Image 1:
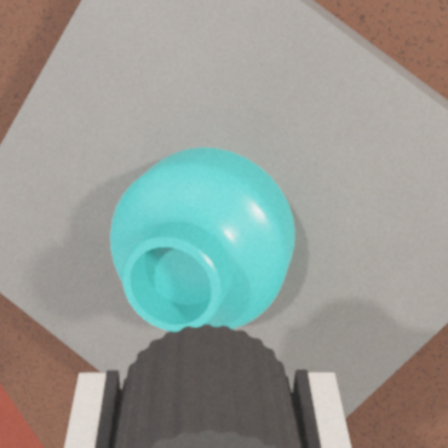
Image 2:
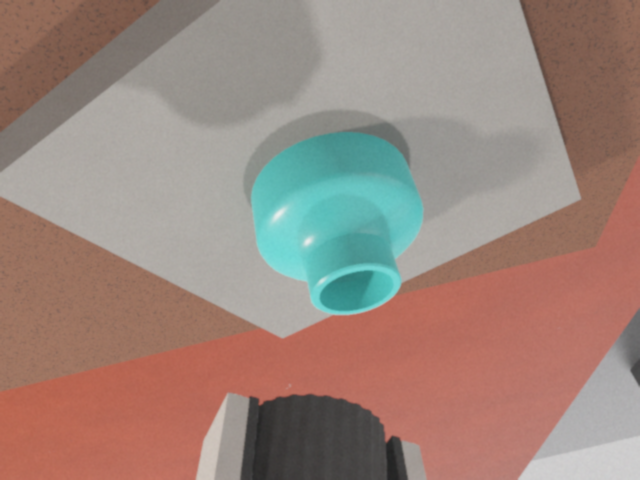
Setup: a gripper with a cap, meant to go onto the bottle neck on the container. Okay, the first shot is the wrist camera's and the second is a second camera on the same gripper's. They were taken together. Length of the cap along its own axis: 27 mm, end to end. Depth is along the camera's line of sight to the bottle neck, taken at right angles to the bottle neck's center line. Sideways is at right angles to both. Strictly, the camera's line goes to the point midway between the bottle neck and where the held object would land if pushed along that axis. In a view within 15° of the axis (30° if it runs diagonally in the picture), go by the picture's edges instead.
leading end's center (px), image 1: [206, 395]
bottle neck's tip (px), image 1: [170, 286]
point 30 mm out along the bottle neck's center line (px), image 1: [127, 348]
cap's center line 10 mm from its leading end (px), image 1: [207, 432]
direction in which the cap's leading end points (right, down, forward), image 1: [-0.03, -0.34, 0.94]
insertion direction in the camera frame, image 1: [0.26, -0.27, 0.93]
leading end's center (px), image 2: [314, 430]
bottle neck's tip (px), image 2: [356, 291]
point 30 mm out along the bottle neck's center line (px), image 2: [380, 385]
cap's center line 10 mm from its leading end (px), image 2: [311, 472]
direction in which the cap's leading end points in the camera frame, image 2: [0.07, -0.69, 0.72]
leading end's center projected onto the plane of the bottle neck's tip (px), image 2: [290, 287]
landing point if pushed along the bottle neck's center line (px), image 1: [248, 297]

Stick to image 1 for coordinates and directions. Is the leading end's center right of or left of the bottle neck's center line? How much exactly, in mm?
19.5 mm right

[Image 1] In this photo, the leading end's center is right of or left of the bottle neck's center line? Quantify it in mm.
19.5 mm right
